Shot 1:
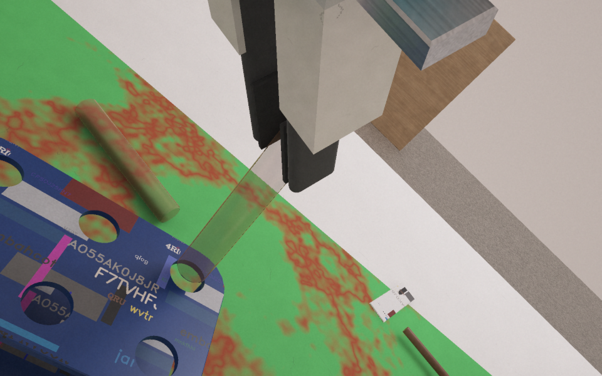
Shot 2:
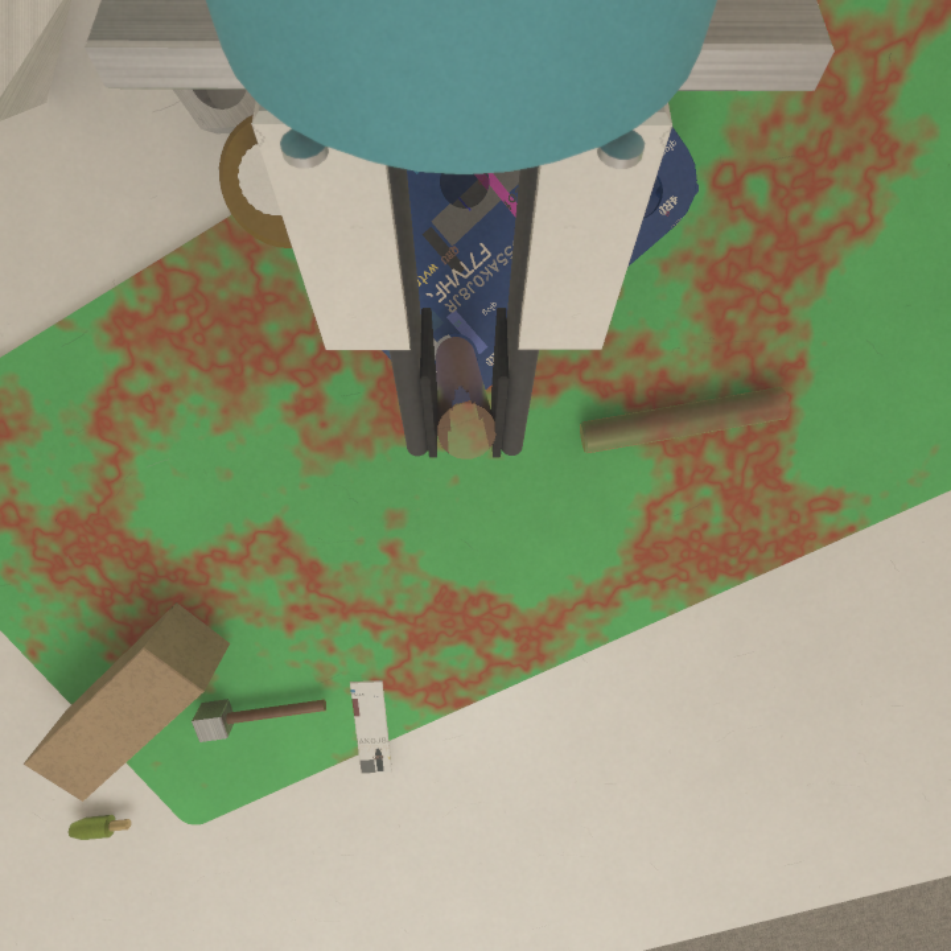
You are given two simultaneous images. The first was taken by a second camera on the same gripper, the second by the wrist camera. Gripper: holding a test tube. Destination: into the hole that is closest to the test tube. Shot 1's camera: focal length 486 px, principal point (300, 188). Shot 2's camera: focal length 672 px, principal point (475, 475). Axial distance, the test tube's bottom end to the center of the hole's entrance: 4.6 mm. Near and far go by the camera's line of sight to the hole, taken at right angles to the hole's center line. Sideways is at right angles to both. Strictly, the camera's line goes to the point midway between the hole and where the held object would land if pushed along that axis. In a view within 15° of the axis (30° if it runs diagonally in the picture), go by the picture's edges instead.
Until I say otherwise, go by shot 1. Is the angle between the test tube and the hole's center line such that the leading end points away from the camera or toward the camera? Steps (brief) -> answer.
If it were straight, the test tube would be seen about 46° from end-on
It's seen about 48° from end-on
Its tail end leans 48 - 46 = 2° away from the camera, so its leading end points toward the camera
So: Toward
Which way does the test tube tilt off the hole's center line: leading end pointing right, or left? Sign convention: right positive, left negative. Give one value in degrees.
2
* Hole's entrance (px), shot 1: (187, 275)
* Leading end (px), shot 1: (191, 270)
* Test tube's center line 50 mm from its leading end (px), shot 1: (255, 191)
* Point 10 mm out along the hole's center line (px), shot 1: (199, 262)
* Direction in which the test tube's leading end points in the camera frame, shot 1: [-0.59, 0.67, 0.45]
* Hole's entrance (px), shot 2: (455, 356)
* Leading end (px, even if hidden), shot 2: (455, 355)
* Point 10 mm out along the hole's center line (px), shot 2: (455, 362)
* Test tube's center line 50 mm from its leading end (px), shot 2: (460, 391)
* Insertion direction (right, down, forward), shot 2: [-0.02, -0.36, 0.93]
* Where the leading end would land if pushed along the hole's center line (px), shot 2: (455, 353)
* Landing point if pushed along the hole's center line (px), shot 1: (185, 276)
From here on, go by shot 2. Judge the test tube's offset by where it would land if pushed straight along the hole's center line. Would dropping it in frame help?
Yes
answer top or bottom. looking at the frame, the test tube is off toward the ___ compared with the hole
top
